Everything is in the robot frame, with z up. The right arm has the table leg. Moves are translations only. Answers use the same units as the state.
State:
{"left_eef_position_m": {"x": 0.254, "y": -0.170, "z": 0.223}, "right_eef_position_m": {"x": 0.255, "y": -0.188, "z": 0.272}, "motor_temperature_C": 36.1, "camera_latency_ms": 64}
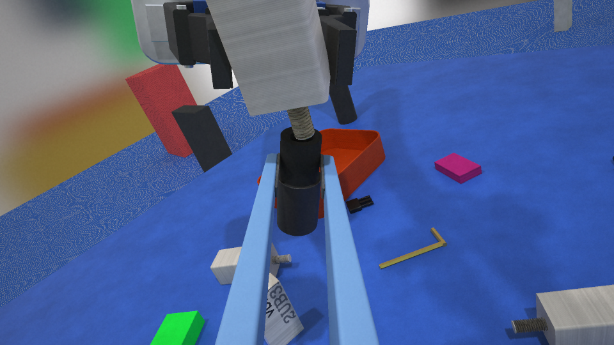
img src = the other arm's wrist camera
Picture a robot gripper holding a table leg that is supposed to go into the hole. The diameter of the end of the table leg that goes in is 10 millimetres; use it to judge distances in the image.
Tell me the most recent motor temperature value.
36.1 C
